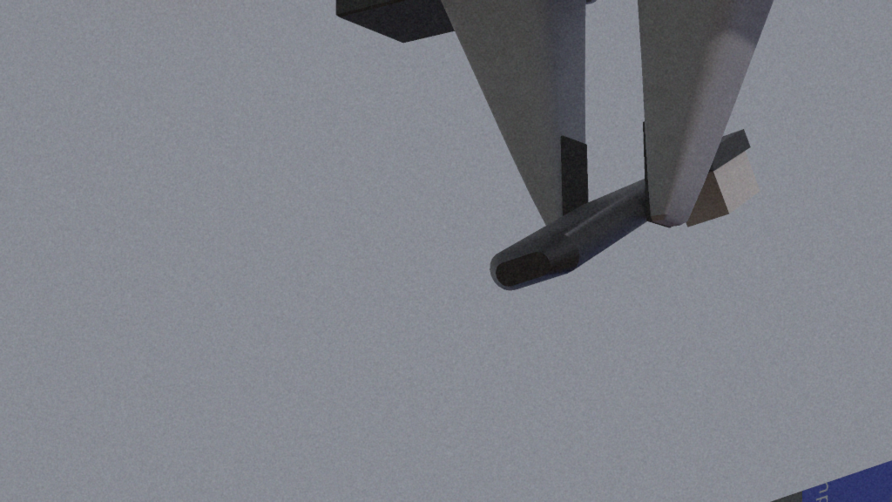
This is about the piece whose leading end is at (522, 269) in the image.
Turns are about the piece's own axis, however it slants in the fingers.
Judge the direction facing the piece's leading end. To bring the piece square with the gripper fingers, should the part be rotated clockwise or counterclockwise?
clockwise
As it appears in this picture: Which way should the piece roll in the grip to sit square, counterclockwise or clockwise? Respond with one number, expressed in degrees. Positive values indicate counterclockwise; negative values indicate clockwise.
-9
